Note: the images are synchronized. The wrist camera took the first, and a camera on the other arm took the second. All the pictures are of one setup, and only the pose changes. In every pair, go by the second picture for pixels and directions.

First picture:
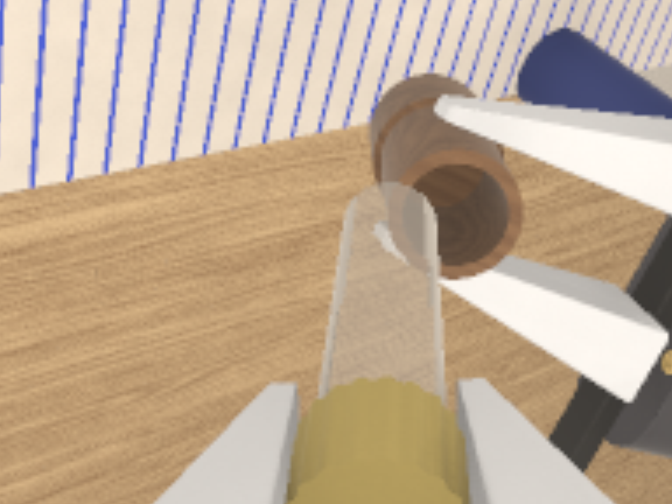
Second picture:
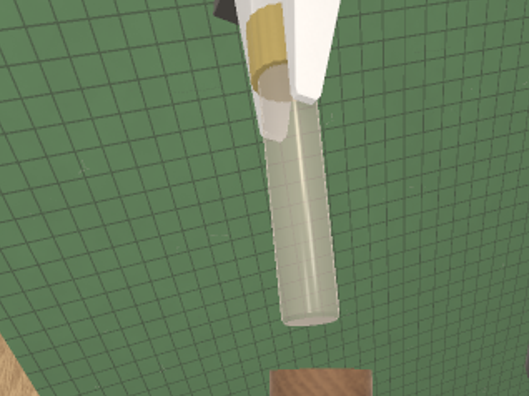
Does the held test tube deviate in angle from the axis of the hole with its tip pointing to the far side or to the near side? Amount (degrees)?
near side, 1°
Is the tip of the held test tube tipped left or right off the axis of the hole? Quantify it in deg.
right, 6°
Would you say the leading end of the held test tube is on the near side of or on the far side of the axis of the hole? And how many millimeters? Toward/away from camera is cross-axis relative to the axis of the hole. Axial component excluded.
far side, 11.3 mm

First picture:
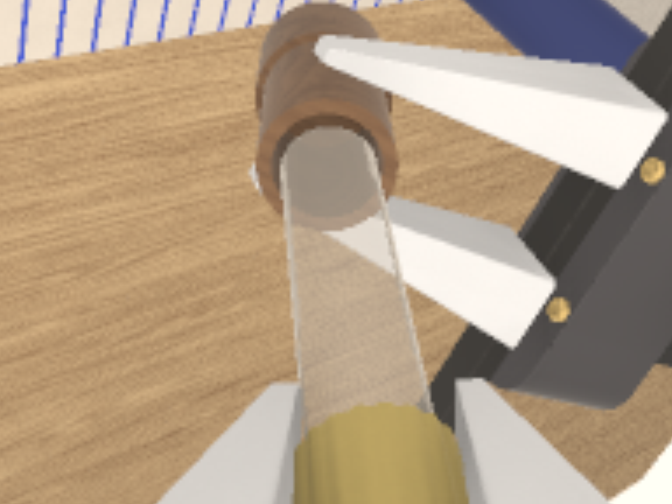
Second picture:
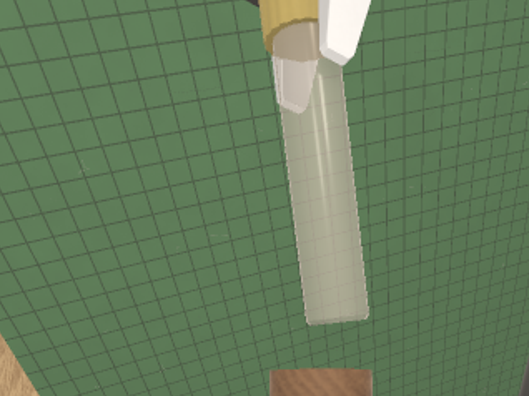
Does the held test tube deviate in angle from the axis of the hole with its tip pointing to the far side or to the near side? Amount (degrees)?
far side, 8°
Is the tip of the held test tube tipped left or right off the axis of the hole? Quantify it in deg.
right, 6°
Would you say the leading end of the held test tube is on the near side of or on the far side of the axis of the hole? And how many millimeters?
far side, 2.2 mm

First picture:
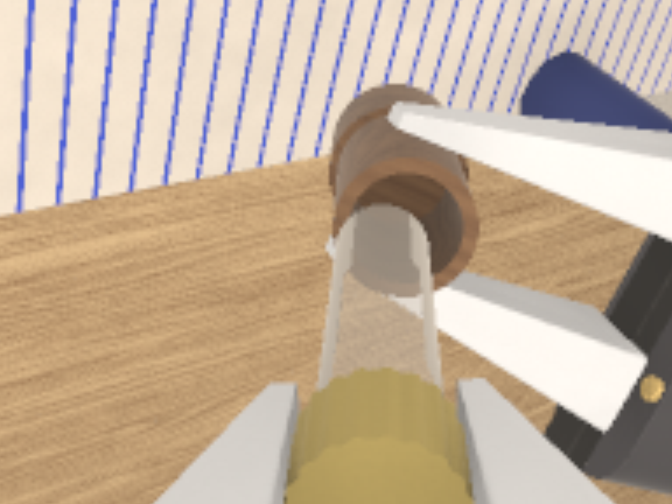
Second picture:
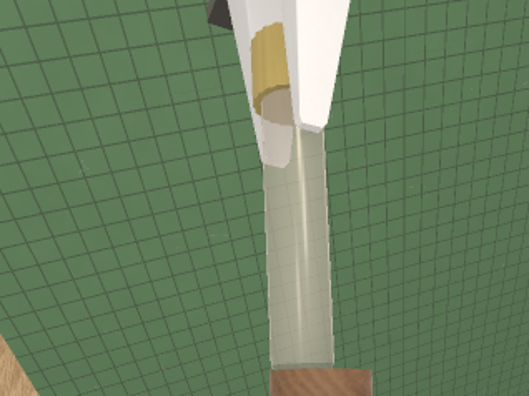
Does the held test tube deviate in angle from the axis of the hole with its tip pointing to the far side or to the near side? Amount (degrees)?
near side, 1°
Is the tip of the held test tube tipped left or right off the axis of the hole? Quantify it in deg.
right, 2°
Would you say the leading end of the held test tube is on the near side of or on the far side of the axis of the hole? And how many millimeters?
far side, 2.2 mm

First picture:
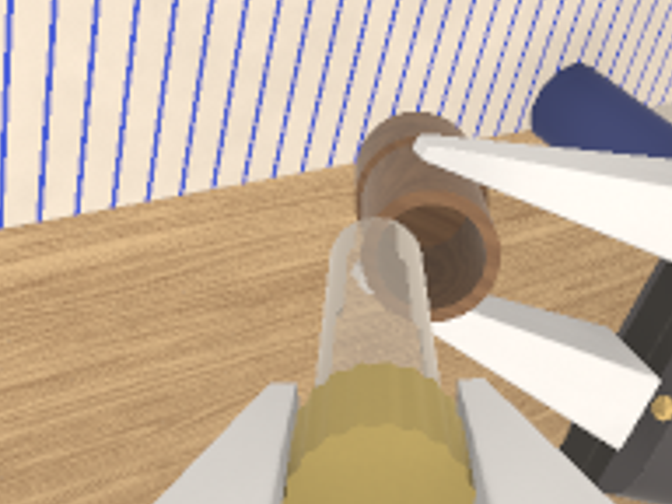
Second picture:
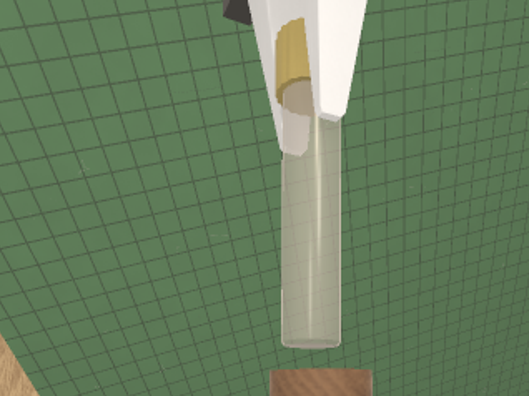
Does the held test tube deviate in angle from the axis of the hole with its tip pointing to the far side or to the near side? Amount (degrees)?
0°
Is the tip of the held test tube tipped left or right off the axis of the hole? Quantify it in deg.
0°
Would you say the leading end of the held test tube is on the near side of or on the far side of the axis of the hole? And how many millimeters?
far side, 8.7 mm

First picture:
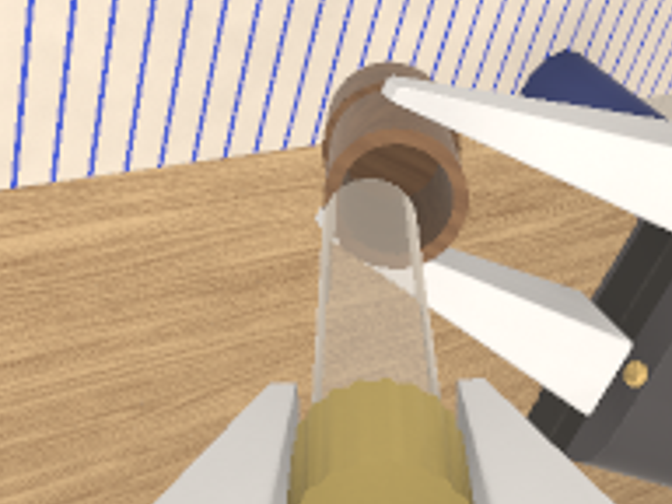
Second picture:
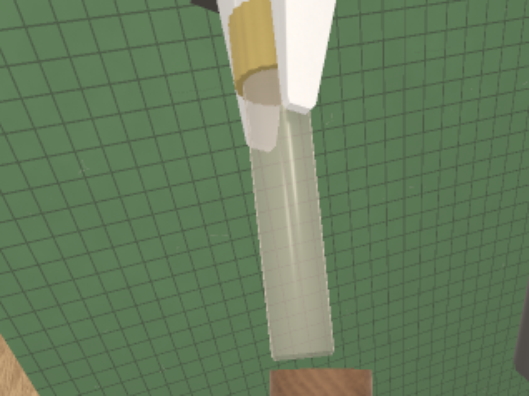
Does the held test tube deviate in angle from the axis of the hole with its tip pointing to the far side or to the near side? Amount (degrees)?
far side, 4°
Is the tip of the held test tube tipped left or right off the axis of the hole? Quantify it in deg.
right, 6°
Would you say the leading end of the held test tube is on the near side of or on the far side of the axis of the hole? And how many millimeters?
far side, 2.6 mm

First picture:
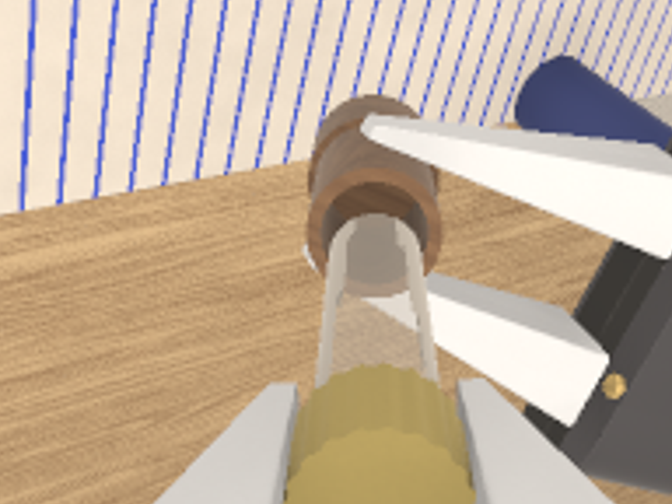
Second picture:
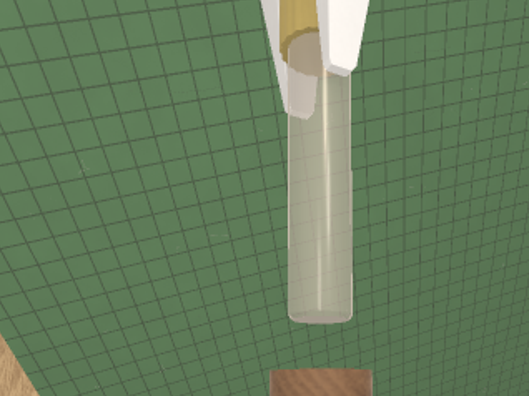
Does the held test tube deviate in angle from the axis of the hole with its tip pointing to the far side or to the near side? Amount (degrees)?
0°
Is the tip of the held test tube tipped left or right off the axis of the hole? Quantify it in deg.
0°
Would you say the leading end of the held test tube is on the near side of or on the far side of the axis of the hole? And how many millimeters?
0.0 mm
